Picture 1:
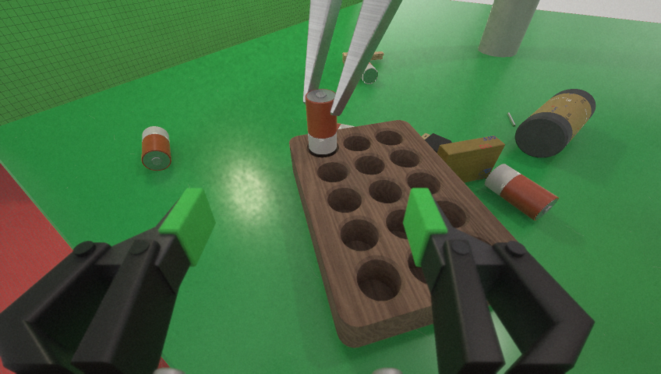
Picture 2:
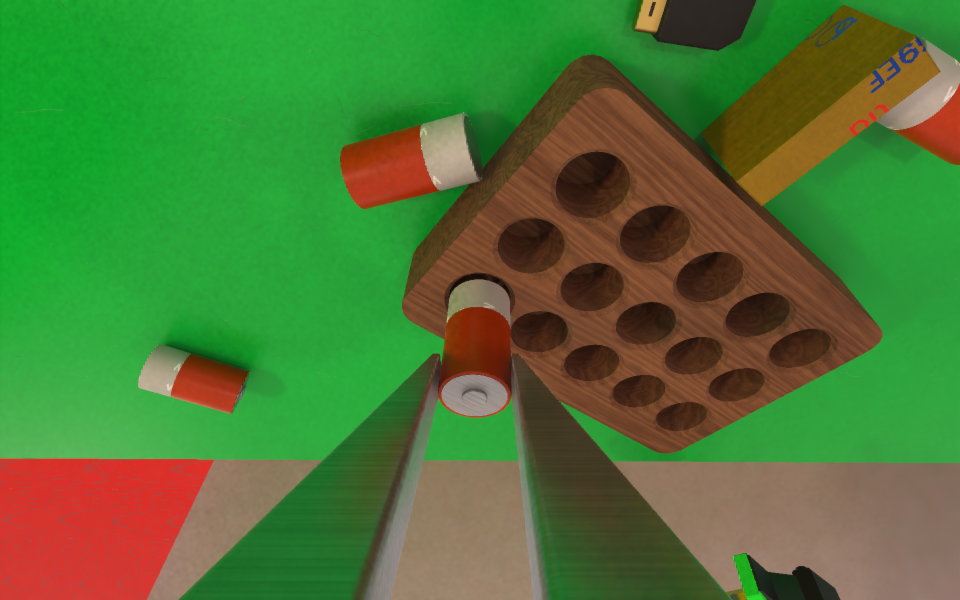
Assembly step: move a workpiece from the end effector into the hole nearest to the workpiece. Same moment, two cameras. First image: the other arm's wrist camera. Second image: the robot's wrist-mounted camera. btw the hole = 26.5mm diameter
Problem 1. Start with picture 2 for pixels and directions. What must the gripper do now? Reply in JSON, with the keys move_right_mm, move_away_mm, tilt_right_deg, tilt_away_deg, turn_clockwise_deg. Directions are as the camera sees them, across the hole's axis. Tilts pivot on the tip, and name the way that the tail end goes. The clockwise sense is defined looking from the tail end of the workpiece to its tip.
{"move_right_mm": 0.0, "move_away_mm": 0.1, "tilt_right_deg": 0, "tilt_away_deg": 0, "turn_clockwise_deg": 0}
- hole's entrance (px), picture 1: [322, 147]
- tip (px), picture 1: [322, 146]
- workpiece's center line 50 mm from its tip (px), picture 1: [321, 95]
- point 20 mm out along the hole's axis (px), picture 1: [322, 129]
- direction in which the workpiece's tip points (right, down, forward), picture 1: [0.01, 0.72, 0.70]
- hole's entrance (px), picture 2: [479, 300]
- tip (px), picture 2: [479, 302]
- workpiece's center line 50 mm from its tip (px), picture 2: [474, 396]
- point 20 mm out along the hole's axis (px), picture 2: [477, 333]
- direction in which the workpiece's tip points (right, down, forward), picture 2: [0.02, -0.66, 0.75]
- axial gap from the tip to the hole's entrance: 1 mm
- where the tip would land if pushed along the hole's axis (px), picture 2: [479, 300]
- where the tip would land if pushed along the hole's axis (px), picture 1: [322, 147]

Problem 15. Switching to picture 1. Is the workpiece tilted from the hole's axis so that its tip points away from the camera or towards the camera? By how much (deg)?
0°
